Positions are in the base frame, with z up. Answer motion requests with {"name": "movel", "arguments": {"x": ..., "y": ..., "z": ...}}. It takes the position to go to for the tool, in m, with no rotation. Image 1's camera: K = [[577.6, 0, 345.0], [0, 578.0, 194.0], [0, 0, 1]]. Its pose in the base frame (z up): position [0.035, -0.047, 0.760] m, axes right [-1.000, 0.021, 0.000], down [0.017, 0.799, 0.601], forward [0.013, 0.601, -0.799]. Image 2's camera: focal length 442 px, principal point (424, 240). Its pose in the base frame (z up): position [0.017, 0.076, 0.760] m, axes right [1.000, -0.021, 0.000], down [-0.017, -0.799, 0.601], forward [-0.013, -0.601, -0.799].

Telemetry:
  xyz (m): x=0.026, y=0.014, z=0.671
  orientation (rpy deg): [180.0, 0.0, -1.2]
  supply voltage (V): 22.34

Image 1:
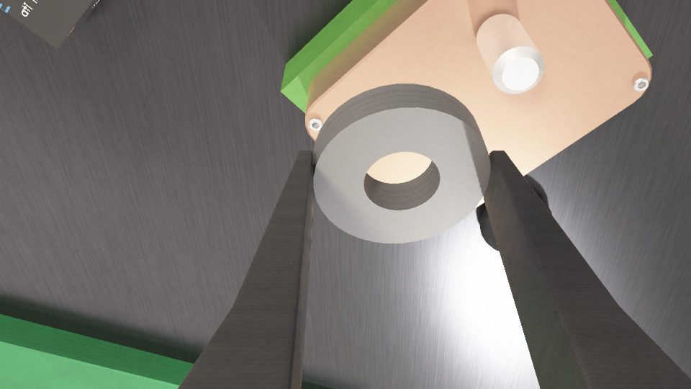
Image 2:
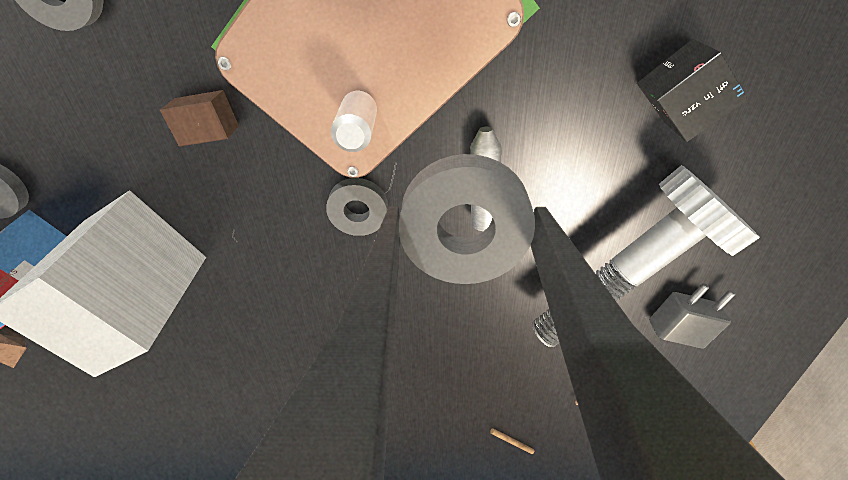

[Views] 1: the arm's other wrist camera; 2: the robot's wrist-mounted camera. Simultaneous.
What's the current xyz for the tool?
x=0.026, y=0.014, z=0.671

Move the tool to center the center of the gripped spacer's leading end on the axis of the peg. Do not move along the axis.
{"name": "movel", "arguments": {"x": -0.008, "y": 0.017, "z": 0.671}}
